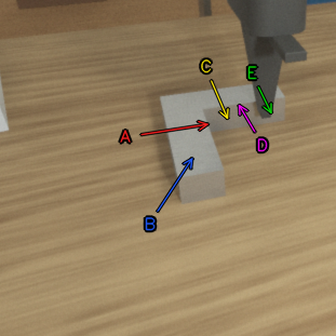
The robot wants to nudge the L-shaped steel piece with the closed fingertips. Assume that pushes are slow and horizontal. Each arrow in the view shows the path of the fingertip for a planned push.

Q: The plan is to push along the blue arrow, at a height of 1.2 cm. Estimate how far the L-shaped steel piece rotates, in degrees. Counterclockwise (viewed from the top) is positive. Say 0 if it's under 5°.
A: 12
